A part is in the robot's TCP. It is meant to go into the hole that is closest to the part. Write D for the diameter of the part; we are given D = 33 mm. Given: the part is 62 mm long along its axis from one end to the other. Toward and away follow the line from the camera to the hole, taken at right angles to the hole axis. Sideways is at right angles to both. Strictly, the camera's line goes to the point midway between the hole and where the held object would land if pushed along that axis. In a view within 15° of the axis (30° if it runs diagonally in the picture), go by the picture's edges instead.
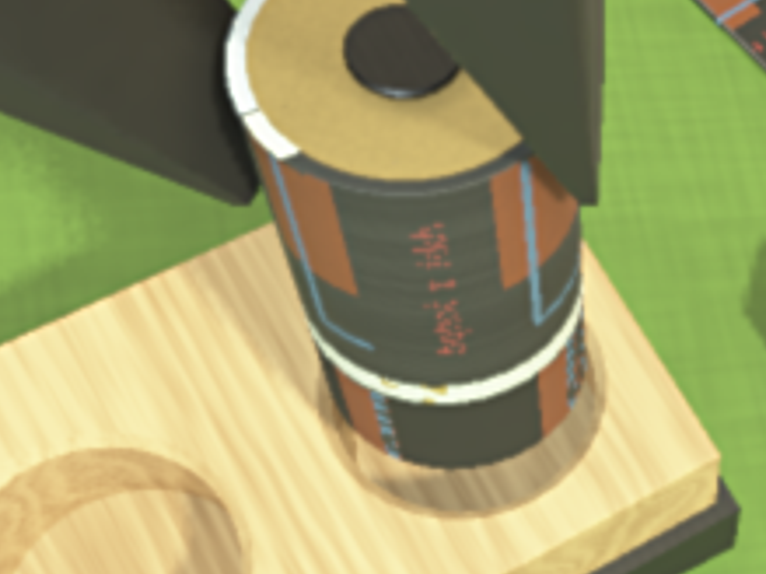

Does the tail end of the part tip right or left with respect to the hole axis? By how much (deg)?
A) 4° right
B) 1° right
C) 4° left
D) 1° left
A
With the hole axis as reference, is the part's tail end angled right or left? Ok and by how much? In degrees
4° right
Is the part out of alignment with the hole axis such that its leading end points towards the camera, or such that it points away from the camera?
towards
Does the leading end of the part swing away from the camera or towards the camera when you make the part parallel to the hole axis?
away
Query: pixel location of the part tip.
(458, 358)
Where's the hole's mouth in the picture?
(464, 385)
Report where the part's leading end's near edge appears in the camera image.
(493, 465)
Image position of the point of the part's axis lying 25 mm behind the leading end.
(440, 255)
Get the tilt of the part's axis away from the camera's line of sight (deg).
30
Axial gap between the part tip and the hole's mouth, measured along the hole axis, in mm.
9 mm
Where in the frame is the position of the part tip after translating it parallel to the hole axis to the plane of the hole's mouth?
(466, 383)
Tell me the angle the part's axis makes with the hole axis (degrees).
8
